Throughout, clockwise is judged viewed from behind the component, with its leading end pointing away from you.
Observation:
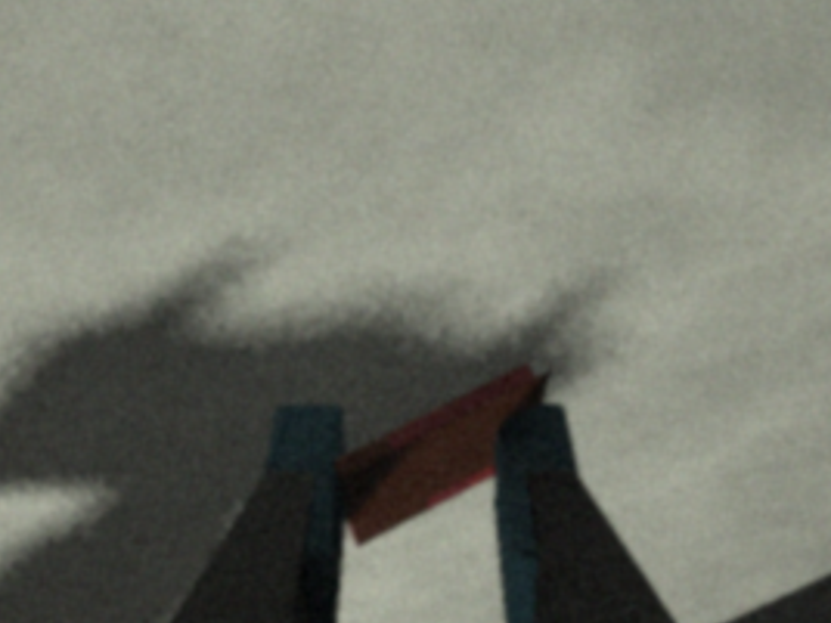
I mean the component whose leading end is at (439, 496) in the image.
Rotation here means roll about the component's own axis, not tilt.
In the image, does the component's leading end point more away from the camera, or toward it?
Away
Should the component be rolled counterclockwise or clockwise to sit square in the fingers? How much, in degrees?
Clockwise, 28°
